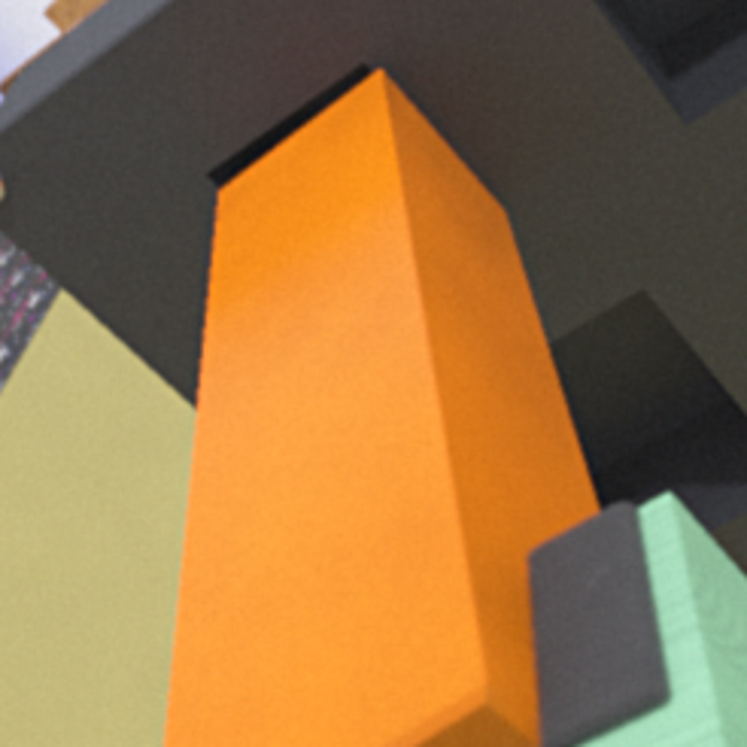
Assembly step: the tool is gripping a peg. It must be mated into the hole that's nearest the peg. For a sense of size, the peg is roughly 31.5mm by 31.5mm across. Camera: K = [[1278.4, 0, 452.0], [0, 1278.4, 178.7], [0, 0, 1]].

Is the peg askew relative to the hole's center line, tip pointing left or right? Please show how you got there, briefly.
Tip at [364, 199]
50 mm back along its center line: [386, 392]
If it were straight, that would be at [344, 407]
The difference has a component of 39.7 px right
At about 8.22 px/mm, that's 39.7 / 8.22 = 4.8 mm
Its rear end leans asin(4.8 / 50) = 6° that way, so its tip points left
Answer: left
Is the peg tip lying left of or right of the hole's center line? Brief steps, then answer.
Tip at [364, 199], hole at [348, 191]
Gap along the axis ≈ 3.2 mm
Pushed straight in, it lands at [365, 189]
Its miss has a component of 16.4 px right
Scale that way ≈ 6.34 px/mm
Offset = 16.4 / 6.34 = 2.6 mm
Answer: right
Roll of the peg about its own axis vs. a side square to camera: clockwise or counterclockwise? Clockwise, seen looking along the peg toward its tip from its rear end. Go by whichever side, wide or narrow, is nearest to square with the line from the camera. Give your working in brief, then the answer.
Across its tip, its midline runs from [290, 253] to [440, 143]
Square to the camera, that would run from [268, 210] to [459, 188]
So it's rolled about 33° counterclockwise
Answer: counterclockwise
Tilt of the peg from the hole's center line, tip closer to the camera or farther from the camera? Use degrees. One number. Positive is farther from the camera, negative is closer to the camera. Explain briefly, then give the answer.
Tip at [364, 199]
50 mm back along its center line: [386, 392]
If it were straight, that would be at [344, 407]
The difference has a component of 17.6 px closer to the camera
At about 6.43 px/mm, that's 17.6 / 6.43 = 2.7 mm
Its rear end leans asin(2.7 / 50) = 3° that way, so its tip points farther from the camera
Answer: 3
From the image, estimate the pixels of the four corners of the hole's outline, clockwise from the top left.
[204, 174], [364, 61], [489, 207], [334, 307]
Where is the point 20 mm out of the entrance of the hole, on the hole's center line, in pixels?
[340, 260]
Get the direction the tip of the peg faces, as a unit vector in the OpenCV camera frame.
[-0.11, -0.45, 0.88]
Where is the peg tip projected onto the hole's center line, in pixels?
[347, 201]
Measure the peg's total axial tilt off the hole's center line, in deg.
6°
